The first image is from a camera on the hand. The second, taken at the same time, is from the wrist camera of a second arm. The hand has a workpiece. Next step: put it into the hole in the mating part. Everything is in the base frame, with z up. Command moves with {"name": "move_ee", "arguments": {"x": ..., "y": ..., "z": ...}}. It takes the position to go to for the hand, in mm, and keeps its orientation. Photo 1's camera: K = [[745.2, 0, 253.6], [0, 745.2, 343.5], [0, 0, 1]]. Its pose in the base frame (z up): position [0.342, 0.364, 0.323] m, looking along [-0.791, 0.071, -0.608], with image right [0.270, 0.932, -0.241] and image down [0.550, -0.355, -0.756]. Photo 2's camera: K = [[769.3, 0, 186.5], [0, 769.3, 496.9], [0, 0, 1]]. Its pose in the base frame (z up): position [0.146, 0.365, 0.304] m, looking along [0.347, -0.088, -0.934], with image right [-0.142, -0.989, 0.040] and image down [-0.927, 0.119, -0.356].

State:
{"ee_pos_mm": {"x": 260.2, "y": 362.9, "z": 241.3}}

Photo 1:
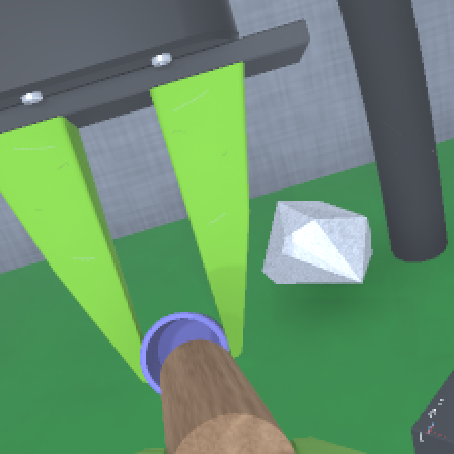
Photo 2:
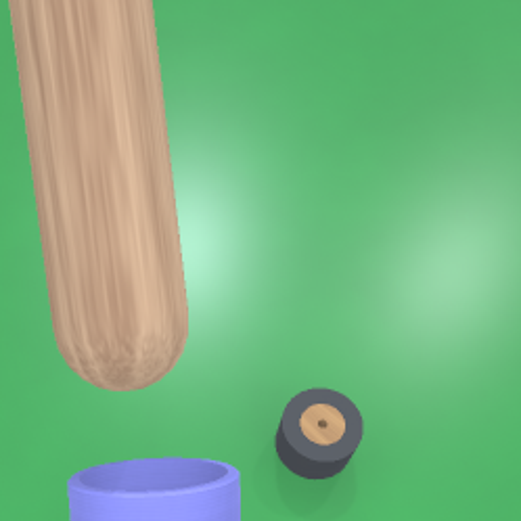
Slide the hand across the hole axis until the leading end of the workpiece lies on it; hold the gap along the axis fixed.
{"name": "move_ee", "arguments": {"x": 257.9, "y": 360.5, "z": 244.5}}

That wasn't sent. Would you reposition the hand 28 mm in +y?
{"name": "move_ee", "arguments": {"x": 260.2, "y": 390.9, "z": 241.3}}
